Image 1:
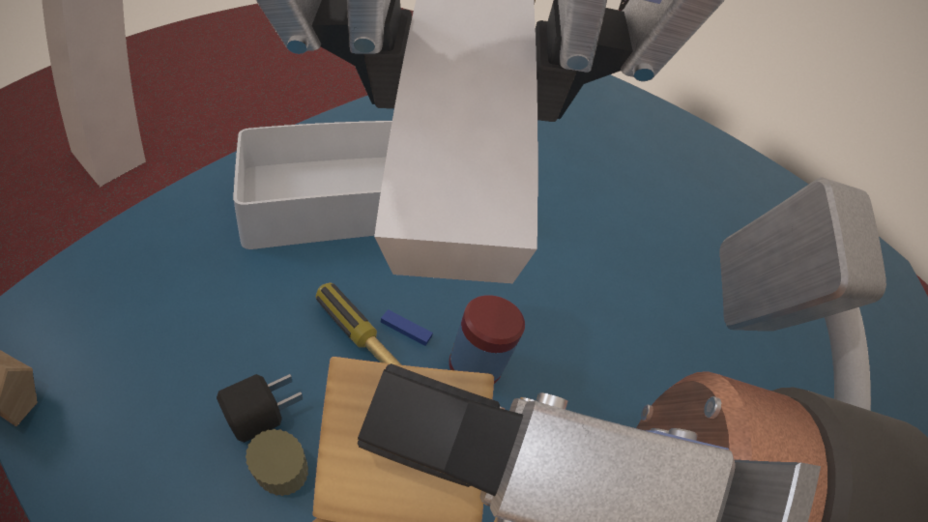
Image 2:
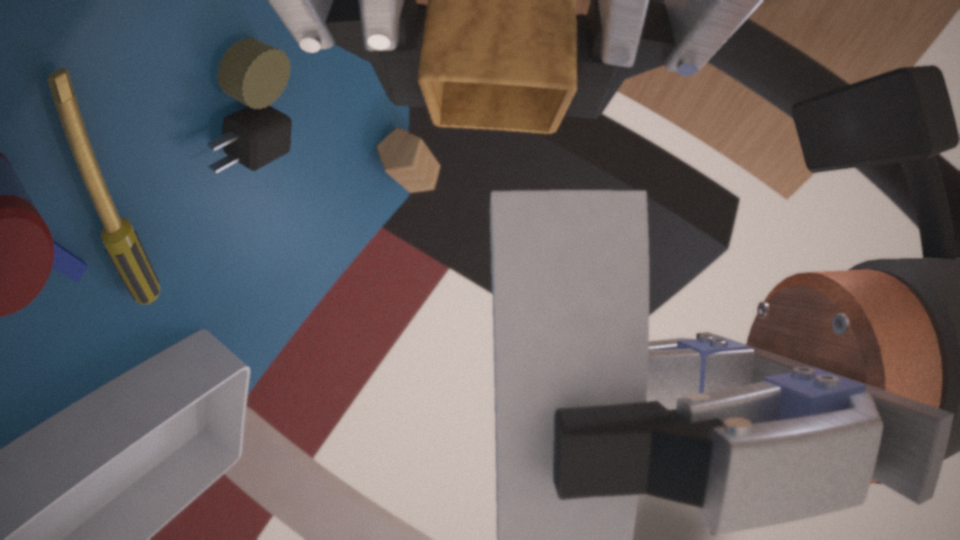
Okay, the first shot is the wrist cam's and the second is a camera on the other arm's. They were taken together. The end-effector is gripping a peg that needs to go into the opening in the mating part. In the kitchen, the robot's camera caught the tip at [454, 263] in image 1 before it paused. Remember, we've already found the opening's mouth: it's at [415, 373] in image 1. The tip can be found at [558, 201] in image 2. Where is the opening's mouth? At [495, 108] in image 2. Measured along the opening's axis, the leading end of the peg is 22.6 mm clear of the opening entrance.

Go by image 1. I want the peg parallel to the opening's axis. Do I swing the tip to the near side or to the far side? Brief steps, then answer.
Tip at [454, 263]
50 mm back along its center line: [469, 76]
If it were straight, that would be at [472, 88]
The difference has a component of 11.5 px to the near side
At about 2.58 px/mm, that's 11.5 / 2.58 = 4.5 mm
Its back end leans asin(4.5 / 50) = 5° that way, so its tip points to the far side
So: Near side

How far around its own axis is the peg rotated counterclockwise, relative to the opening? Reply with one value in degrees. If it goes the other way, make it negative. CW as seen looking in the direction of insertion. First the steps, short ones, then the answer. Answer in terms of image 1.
Across its tip, its midline runs from [385, 258] to [523, 269]
Matched to the opening, that would run from [385, 258] to [523, 269]
So it's rolled about 0°
So: 0

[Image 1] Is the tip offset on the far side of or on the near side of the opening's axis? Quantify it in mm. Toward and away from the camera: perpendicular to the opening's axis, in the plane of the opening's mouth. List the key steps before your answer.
Image 1: tip at [454, 263], opening at [415, 373]
Image 2: tip at [558, 201], opening at [495, 108]
Let g be the gap along the axis, d the offset away from image 1's camera, and s the offset to the right in image 1
s ≈ 5.9 mm
In image 1 it looks 23.8 mm out along the axis: 1.0 g - 0.09 d = 23.8
In image 2 it looks 15.0 mm across the axis (right is positive): -1.0 d - 0.04 s = 15.0
Solving: g = 22.4 mm, d = -15.2 mm
So: Near side, 15.2 mm

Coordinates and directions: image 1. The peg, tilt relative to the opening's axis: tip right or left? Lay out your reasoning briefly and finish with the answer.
Tip at [454, 263]
50 mm back along its center line: [469, 76]
If it were straight, that would be at [472, 88]
The difference has a component of 5.0 px left
At about 3.81 px/mm, that's 5.0 / 3.81 = 1.3 mm
Its back end leans asin(1.3 / 50) = 1° that way, so its tip points right
So: Right
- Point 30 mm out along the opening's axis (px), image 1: [429, 253]
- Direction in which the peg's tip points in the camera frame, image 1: [-0.07, 0.96, -0.26]
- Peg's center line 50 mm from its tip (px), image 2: [560, 424]
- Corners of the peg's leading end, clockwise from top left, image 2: [491, 191], [646, 191], [606, 208], [490, 209]
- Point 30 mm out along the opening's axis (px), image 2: [487, 232]
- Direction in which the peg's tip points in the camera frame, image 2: [-0.02, -1.00, -0.02]
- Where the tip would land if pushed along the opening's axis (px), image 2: [562, 104]
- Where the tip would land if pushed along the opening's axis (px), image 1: [443, 370]

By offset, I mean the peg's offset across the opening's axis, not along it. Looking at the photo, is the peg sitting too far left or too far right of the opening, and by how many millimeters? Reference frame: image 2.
Too far right, 15.4 mm

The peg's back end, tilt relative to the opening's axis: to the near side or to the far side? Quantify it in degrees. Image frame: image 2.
Far side, 2°
